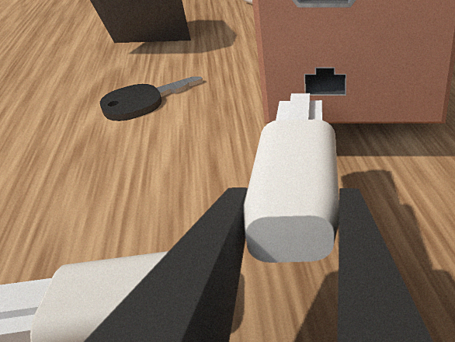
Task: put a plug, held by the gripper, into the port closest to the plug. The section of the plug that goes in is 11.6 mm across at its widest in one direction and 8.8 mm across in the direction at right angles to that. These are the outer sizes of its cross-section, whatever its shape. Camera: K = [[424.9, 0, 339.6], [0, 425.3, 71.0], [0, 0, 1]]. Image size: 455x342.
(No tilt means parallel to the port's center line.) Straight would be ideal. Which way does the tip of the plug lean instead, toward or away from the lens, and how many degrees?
Away from the lens, 5°

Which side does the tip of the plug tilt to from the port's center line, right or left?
left

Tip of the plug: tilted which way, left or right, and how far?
2° to the left

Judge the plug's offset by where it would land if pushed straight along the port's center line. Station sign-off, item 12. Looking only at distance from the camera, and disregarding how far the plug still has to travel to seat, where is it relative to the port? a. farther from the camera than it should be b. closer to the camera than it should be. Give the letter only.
a

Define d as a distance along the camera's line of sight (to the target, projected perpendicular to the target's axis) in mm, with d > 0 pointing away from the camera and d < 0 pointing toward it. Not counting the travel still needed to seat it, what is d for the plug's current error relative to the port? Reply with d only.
3

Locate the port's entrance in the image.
(325, 84)

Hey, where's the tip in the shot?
(301, 110)

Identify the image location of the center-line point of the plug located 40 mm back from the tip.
(292, 213)

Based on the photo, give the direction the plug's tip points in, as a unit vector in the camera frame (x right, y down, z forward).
[-0.04, -0.40, 0.91]

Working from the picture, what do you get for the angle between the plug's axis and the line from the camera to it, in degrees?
29°

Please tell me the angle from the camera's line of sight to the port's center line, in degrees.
30°

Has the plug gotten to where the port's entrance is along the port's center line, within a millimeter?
no

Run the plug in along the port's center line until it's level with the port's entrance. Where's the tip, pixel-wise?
(304, 90)
